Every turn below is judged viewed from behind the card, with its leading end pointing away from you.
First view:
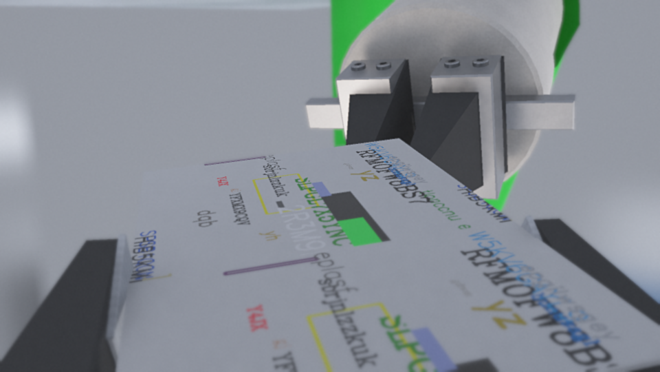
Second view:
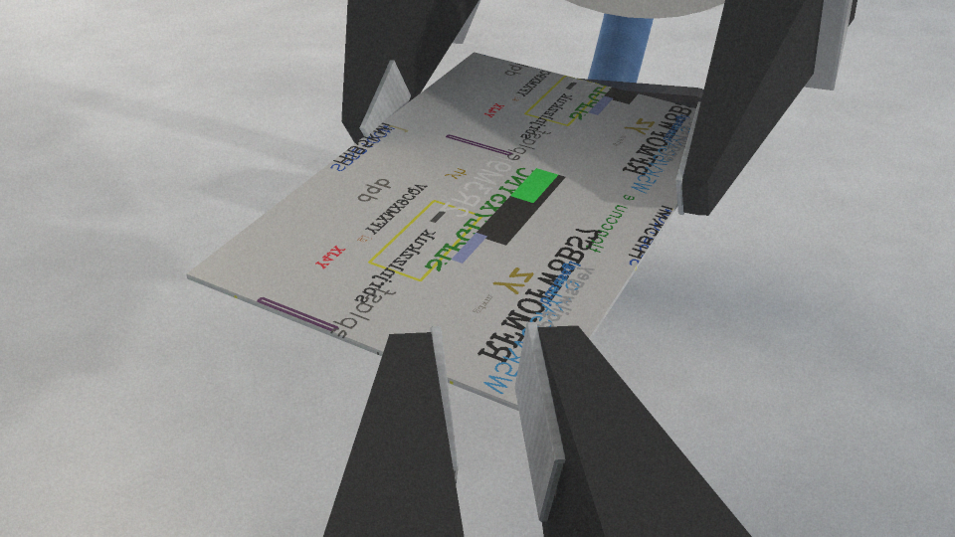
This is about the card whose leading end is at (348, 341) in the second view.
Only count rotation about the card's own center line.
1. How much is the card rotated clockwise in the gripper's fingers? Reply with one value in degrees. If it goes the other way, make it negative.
-5
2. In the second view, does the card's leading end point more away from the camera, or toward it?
Toward
